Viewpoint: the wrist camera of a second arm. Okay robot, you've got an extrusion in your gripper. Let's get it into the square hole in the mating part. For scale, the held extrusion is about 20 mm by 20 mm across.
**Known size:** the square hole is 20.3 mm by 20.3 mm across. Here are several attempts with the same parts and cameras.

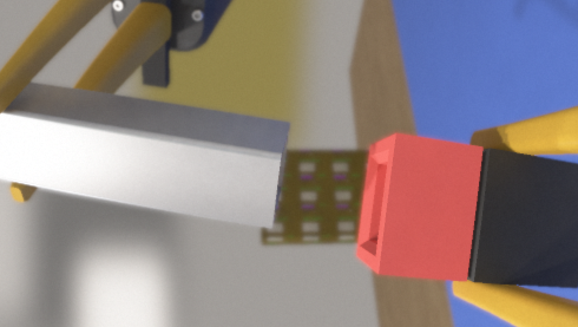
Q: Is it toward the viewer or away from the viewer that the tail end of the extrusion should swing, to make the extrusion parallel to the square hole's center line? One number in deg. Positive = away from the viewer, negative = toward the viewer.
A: -3

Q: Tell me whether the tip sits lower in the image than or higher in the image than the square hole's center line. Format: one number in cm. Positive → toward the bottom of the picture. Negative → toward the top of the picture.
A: -0.37

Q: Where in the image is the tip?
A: (281, 173)

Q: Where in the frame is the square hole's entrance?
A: (372, 201)

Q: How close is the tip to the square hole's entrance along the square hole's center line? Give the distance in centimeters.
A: 2.30 cm

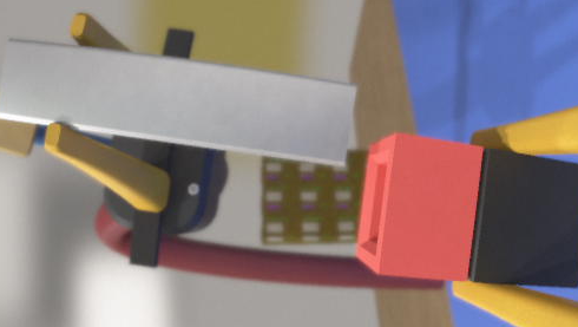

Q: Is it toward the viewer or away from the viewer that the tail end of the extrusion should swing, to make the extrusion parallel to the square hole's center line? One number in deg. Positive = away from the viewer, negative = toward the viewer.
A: 0

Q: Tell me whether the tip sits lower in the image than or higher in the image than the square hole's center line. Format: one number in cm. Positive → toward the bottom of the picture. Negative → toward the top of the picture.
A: -1.77

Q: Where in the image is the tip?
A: (346, 126)

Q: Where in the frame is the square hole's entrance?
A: (372, 201)

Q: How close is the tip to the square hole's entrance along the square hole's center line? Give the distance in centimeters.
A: 0.84 cm

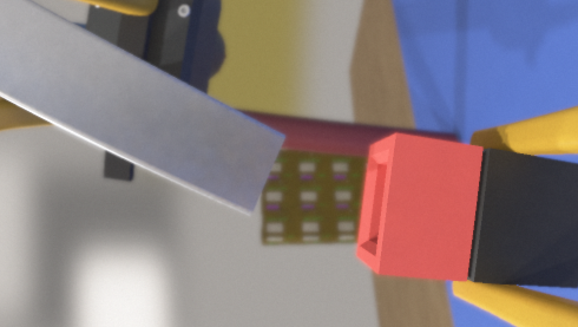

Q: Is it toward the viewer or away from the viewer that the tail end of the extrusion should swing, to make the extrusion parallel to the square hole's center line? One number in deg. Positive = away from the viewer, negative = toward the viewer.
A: 20

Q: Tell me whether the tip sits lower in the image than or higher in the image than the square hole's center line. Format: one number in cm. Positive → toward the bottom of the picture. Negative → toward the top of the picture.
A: -0.32

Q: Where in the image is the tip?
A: (256, 172)

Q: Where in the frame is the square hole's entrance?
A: (372, 201)

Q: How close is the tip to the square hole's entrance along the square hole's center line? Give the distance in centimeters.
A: 2.91 cm

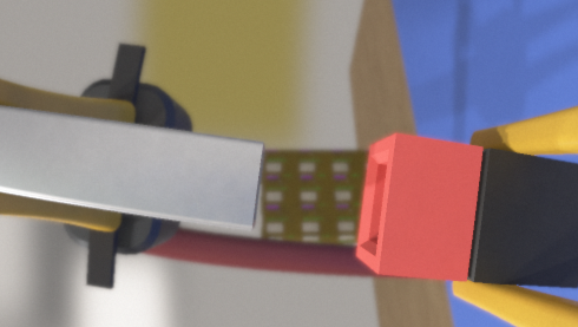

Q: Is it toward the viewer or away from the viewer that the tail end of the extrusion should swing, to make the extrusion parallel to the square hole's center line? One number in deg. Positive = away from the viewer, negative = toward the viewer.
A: 0

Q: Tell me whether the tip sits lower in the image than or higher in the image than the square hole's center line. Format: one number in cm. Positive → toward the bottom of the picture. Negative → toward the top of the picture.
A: 0.00

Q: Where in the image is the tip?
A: (258, 186)

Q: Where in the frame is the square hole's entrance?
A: (372, 201)

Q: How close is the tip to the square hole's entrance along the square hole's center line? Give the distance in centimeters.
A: 2.80 cm

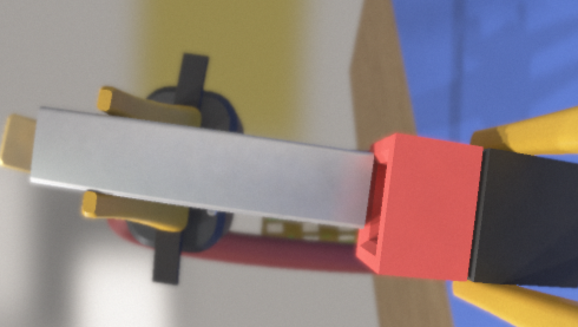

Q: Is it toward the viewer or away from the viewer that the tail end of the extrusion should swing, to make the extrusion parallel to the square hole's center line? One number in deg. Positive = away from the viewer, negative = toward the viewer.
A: 0

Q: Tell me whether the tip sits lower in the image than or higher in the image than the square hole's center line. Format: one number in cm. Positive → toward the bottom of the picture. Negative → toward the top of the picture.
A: -0.29

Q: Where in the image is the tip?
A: (363, 189)

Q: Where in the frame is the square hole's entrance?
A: (372, 201)

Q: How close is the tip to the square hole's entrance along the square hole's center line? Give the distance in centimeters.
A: 0.02 cm

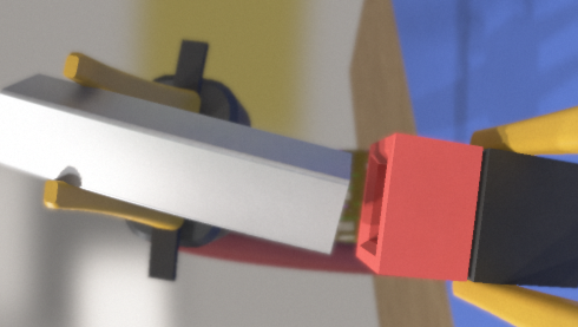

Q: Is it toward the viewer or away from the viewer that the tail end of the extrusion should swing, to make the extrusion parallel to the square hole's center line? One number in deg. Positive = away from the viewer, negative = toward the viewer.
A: -3

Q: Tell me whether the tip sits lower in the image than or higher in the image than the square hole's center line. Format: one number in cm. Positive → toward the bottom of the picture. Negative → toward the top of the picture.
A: 0.11

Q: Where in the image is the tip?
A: (341, 202)

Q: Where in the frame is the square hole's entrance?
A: (372, 201)

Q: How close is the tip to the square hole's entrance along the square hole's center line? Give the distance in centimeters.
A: 0.75 cm

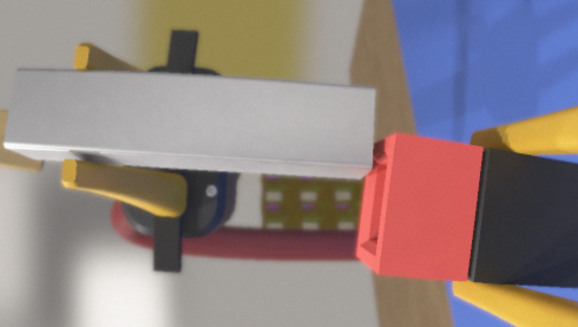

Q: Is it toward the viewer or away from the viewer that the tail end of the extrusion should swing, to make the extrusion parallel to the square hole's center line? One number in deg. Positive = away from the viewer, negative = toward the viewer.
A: -1

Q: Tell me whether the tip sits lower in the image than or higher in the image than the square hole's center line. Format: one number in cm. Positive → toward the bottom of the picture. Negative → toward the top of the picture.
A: -1.60

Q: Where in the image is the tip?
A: (367, 135)

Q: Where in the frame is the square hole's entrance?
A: (372, 201)

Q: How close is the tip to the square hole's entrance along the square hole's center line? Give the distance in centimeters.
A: 0.31 cm

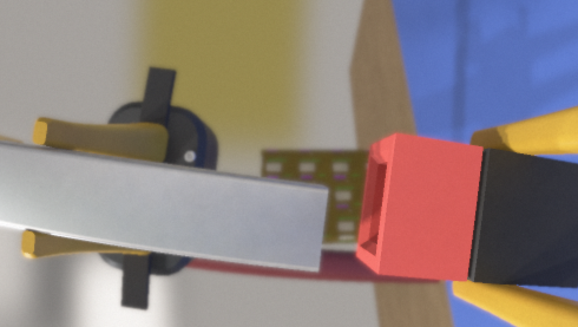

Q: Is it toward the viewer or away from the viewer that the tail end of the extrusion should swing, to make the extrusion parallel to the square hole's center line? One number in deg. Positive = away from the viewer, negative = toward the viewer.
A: 0

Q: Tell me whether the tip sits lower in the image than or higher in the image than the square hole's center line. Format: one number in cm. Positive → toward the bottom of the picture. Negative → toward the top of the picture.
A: 0.76

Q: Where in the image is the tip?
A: (320, 225)

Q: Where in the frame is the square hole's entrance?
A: (372, 201)

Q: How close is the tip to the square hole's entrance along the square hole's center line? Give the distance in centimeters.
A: 1.17 cm
